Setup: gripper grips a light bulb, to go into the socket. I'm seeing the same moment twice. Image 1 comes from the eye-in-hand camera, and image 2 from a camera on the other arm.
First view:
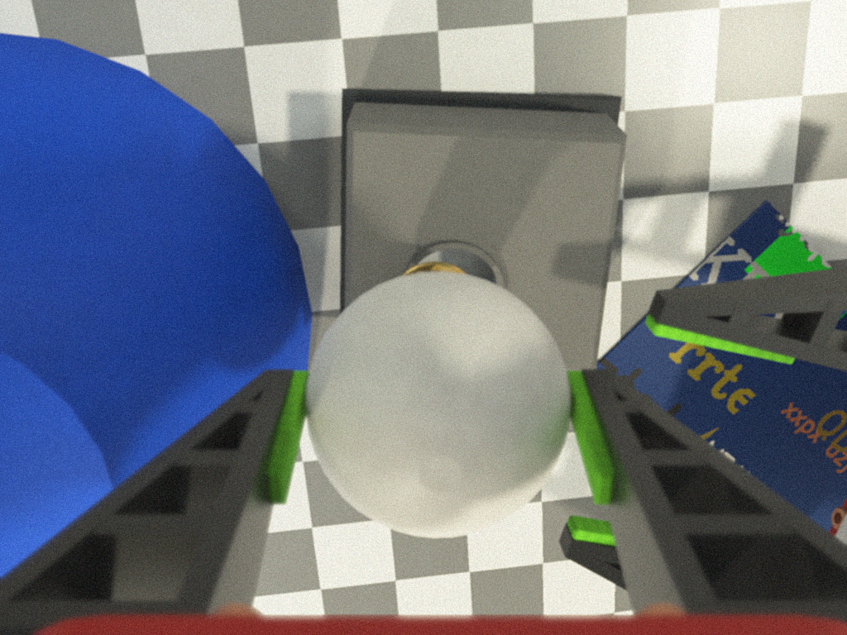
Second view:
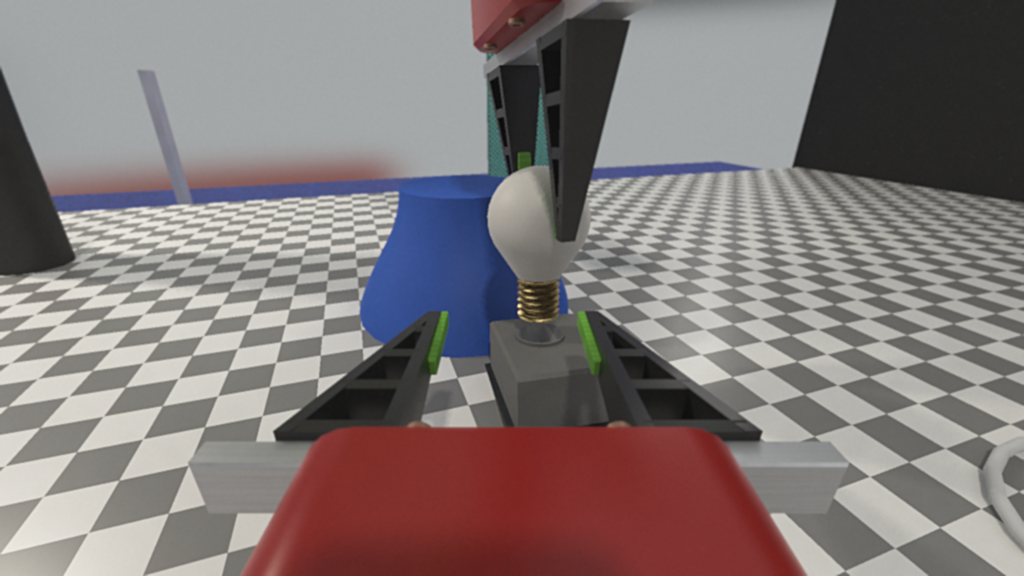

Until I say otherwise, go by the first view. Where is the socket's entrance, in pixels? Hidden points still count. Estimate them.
[452, 292]
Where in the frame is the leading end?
[434, 301]
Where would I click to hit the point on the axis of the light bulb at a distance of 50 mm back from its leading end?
[438, 440]
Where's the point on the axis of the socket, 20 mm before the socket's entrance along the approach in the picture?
[456, 334]
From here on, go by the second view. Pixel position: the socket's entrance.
[539, 333]
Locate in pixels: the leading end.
[538, 315]
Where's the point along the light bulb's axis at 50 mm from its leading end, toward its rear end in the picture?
[539, 190]
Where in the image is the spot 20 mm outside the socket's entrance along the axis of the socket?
[540, 286]
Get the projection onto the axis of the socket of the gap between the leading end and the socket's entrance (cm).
0.62 cm
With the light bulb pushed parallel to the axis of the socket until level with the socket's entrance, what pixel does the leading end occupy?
[538, 329]
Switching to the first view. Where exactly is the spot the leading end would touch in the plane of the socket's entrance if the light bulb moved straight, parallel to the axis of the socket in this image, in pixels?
[434, 289]
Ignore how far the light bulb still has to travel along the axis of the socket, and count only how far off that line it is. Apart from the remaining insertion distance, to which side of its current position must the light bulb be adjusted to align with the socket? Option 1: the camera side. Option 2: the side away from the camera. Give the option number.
2
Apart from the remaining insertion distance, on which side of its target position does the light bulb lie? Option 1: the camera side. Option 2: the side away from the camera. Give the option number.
1
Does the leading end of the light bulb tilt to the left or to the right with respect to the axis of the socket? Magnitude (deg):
0°
